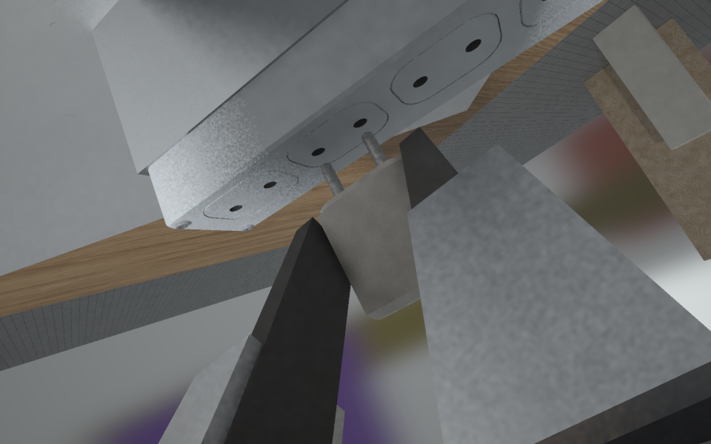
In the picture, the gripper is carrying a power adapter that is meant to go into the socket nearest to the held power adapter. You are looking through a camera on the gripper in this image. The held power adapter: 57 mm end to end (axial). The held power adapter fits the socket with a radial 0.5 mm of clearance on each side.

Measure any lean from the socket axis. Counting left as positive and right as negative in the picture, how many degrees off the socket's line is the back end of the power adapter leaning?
-3°
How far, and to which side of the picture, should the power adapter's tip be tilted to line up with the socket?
3° to the right
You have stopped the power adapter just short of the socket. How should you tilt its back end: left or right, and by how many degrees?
Left, 3°
